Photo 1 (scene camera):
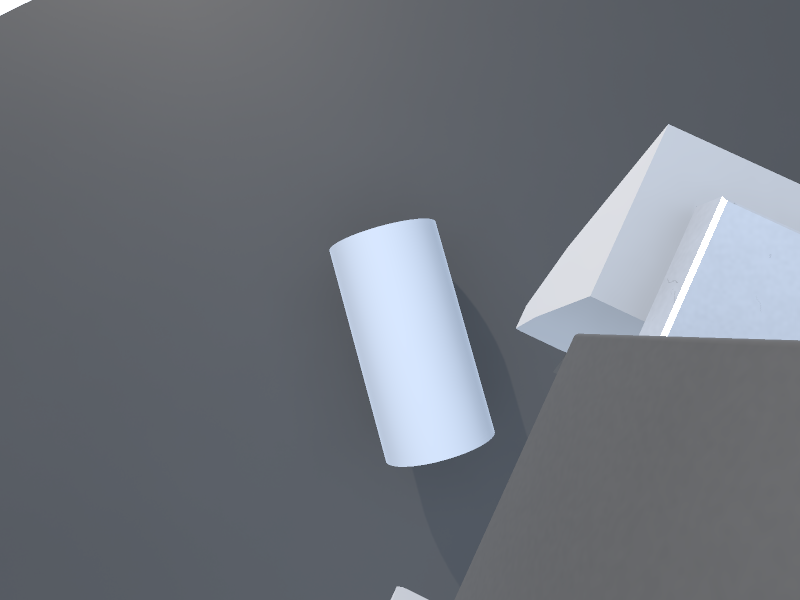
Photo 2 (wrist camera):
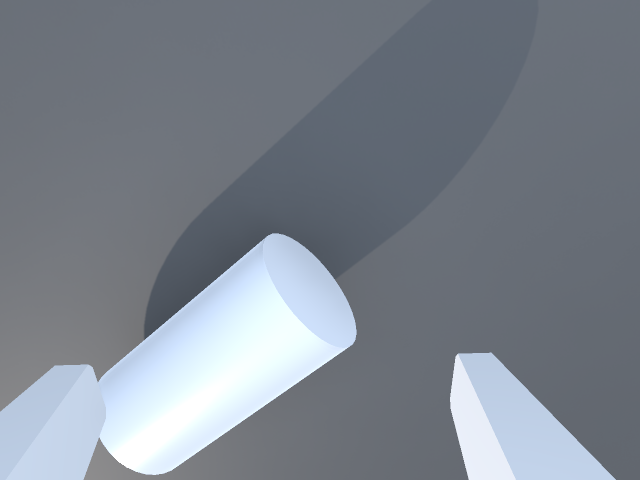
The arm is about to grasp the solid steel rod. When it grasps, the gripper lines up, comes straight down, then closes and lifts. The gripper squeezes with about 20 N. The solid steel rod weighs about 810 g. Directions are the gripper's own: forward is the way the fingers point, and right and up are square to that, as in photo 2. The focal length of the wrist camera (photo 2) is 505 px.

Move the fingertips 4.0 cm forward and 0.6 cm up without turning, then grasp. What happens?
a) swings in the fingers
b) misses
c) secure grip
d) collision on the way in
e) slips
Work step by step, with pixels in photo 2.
Open fingertips: (148, 266) and (421, 257)
Their height above the table: 2.5 cm
Way in: clear.
The fingers overlap it by 1.5 cm from their tips.
They meet a corner or a slope.
That's too steep for friction to hold.
Answer: e

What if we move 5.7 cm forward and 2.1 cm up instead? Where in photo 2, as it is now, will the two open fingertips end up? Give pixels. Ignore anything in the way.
(154, 194) and (413, 186)

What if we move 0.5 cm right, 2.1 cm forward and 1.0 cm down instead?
(155, 356) and (447, 348)
